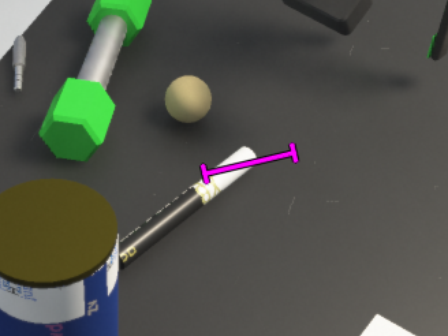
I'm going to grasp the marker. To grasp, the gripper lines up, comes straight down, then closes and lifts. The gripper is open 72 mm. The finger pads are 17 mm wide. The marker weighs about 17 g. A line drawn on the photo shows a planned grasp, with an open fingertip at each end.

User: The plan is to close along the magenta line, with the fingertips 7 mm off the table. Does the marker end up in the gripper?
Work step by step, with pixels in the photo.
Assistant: Open fingertips: (204, 173) and (293, 152)
Way in: a finger hits the marker at (209, 173).
Answer: No.
